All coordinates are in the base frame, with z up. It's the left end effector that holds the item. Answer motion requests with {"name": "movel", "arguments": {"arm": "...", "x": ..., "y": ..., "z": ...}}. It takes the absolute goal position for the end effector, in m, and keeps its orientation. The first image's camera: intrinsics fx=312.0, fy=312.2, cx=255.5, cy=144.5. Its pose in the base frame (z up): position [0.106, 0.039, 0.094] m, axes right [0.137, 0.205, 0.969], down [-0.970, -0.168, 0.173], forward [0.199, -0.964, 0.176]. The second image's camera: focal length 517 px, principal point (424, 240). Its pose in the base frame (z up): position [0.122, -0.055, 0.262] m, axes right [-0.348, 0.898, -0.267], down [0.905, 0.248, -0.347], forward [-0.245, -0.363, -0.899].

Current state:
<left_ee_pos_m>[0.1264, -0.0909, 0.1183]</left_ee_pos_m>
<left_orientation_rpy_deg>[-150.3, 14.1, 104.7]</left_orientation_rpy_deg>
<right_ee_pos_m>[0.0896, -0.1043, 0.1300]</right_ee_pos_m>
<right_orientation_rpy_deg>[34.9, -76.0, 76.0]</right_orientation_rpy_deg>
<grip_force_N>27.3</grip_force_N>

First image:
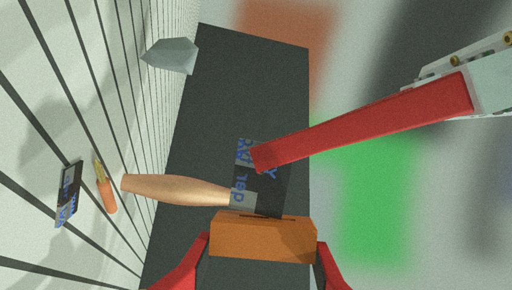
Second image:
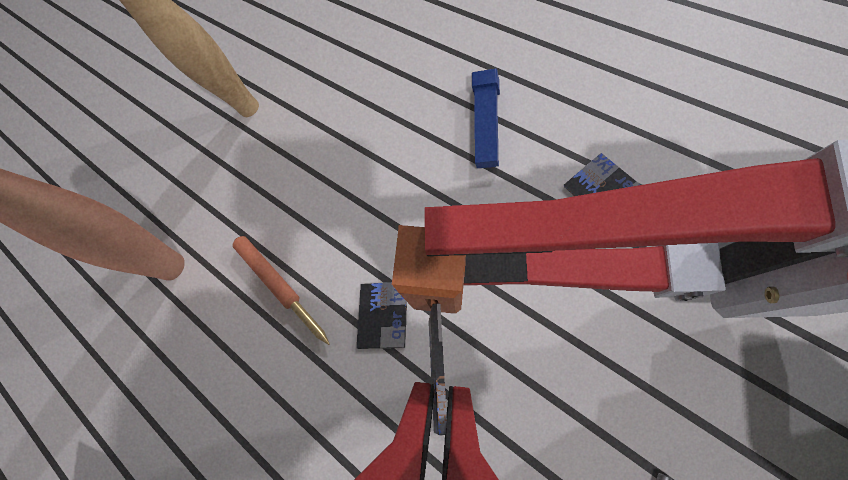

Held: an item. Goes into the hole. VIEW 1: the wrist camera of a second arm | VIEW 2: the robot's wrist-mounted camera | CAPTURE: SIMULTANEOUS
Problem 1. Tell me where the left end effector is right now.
[0.1264, -0.0909, 0.1183]
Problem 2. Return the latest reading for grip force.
27.3 N
